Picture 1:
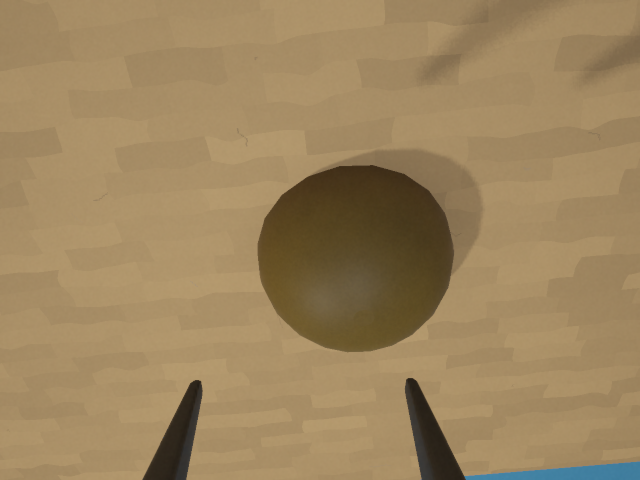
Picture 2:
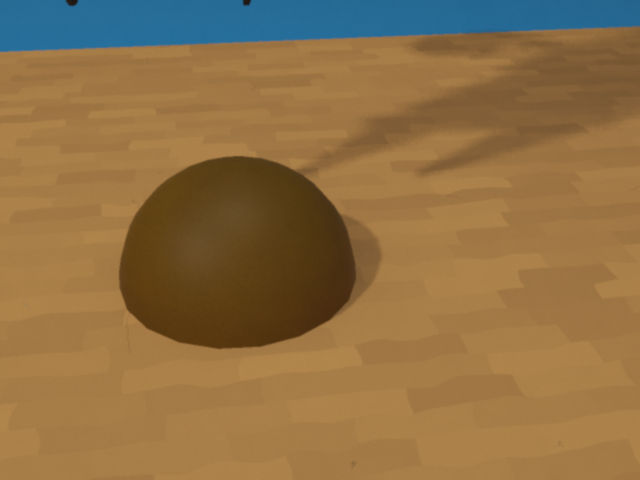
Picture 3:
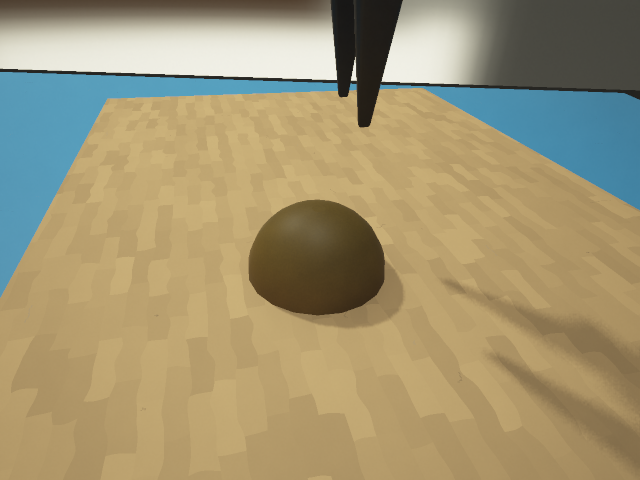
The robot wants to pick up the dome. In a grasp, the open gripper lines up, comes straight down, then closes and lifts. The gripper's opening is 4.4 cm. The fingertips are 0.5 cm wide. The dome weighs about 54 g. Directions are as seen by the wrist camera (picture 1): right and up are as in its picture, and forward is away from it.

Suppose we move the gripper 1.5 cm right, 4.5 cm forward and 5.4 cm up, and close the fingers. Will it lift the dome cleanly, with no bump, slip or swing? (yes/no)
no

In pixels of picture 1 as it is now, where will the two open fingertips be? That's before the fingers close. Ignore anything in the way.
(285, 167) and (428, 168)
